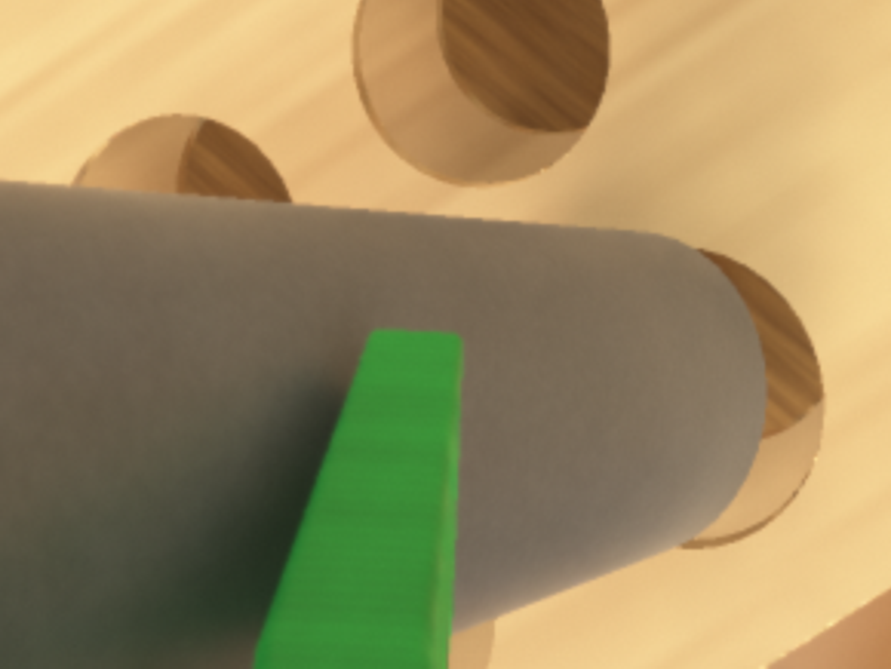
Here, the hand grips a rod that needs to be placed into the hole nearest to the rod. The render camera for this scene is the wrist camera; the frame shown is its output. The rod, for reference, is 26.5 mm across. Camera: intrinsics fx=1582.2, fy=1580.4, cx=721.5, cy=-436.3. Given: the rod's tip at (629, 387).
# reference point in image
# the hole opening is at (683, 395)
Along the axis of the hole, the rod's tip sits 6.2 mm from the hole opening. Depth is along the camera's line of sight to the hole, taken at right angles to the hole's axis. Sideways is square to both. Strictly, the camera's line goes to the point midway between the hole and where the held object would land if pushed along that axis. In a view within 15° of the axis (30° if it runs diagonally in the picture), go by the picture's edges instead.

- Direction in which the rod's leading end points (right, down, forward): [0.33, 0.39, 0.86]
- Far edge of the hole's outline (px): (612, 522)
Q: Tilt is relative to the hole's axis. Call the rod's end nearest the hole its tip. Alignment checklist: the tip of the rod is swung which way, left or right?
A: right
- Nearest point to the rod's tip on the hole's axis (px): (670, 421)
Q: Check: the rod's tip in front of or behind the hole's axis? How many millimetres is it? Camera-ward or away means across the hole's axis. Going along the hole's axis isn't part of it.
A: In front, 0.4 mm
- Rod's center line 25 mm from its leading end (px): (506, 404)
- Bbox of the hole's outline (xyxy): [546, 247, 824, 548]
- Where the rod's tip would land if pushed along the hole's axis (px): (643, 363)
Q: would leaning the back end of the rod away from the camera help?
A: yes
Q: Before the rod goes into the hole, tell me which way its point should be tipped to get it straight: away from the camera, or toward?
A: Toward
